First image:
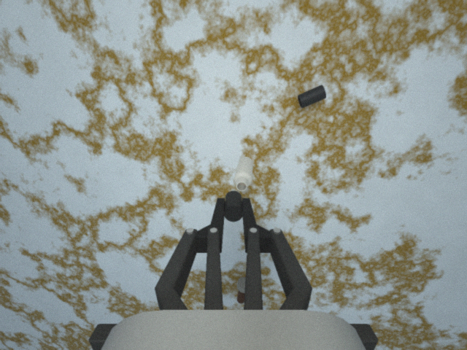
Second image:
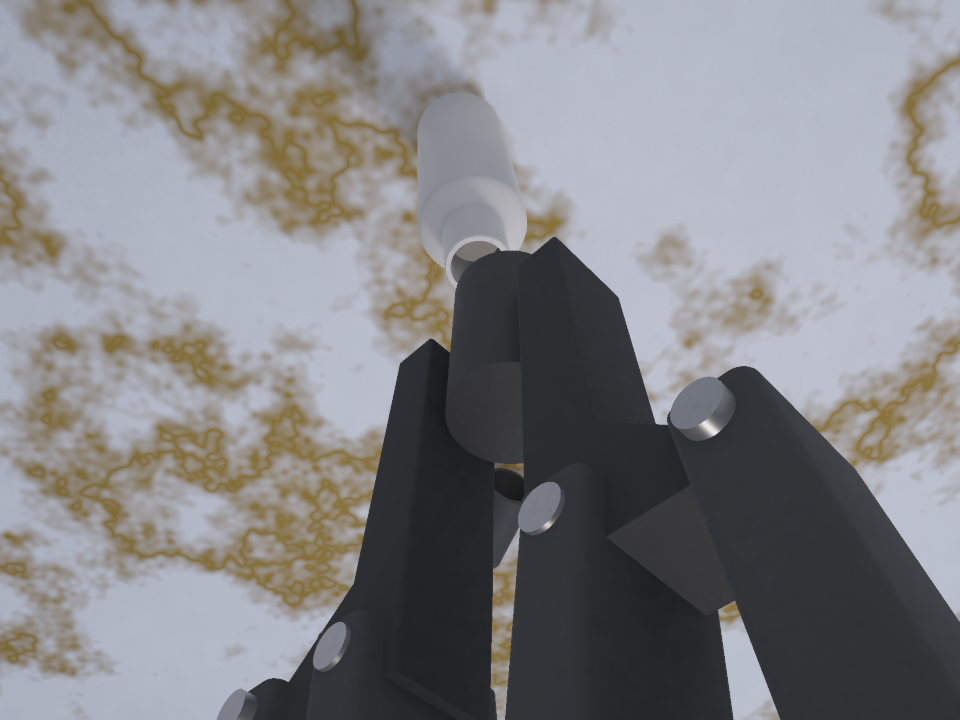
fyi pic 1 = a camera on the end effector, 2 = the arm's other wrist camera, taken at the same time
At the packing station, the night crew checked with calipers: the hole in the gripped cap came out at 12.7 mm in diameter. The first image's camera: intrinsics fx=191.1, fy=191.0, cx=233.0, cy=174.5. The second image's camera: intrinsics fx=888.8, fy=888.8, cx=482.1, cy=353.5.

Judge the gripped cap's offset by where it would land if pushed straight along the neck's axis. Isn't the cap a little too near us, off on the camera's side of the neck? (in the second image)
Yes

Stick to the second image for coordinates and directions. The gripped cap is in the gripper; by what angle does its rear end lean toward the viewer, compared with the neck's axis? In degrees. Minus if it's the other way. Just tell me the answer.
-4

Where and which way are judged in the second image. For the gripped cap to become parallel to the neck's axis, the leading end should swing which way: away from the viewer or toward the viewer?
Away

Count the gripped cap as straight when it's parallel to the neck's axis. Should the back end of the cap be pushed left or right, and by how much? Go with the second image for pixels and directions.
Right, 5°

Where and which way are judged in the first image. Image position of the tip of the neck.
(241, 186)

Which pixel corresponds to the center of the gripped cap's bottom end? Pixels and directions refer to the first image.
(233, 197)

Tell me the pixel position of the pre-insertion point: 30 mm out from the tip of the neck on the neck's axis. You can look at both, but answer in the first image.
(239, 201)

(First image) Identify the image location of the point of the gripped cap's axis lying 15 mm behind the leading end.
(233, 206)

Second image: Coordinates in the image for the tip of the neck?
(478, 266)

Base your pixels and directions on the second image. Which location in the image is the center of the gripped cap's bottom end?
(509, 297)

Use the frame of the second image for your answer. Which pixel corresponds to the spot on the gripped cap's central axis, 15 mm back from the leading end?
(510, 359)

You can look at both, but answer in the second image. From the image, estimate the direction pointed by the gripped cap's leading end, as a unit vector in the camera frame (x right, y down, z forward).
[0.02, -0.58, 0.81]

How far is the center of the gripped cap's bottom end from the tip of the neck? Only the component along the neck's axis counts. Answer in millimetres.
21.7 mm

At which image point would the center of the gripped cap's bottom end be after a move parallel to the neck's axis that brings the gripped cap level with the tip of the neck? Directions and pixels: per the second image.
(497, 236)

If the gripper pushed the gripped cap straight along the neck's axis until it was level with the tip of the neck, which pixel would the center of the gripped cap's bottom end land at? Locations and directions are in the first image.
(235, 187)

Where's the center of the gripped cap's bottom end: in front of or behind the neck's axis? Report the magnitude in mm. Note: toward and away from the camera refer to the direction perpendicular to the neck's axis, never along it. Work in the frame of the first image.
Behind, 2.6 mm
